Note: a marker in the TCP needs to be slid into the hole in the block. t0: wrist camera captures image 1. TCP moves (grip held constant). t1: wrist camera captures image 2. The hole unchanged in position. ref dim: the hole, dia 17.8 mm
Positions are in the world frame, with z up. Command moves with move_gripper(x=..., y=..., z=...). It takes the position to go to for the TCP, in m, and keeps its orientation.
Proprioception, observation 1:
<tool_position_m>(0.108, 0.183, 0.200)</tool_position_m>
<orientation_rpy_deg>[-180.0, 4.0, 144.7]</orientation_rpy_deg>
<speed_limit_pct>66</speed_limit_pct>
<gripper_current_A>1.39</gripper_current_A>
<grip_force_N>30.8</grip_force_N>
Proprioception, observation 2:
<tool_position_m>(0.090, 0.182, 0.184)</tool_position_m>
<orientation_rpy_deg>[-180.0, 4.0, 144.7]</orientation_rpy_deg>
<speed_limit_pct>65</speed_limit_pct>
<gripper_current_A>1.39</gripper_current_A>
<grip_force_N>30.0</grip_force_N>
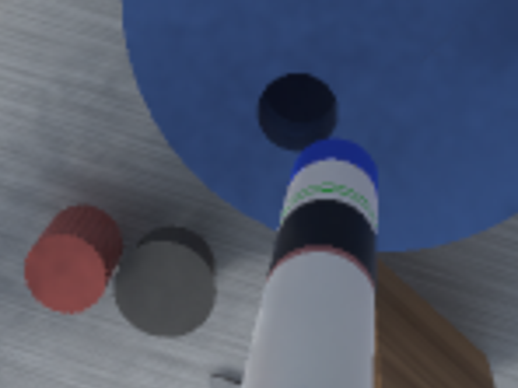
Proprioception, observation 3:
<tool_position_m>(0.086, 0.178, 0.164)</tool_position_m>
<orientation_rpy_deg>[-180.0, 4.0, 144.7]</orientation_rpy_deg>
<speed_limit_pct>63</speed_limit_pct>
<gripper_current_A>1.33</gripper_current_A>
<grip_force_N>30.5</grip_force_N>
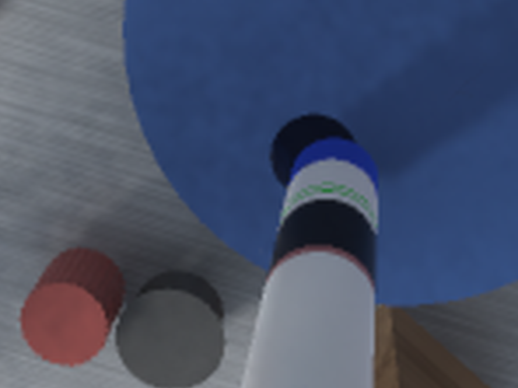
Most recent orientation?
[-180.0, 4.0, 144.7]
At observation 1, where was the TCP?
(0.108, 0.183, 0.200)
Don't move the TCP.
move_gripper(x=0.086, y=0.178, z=0.164)
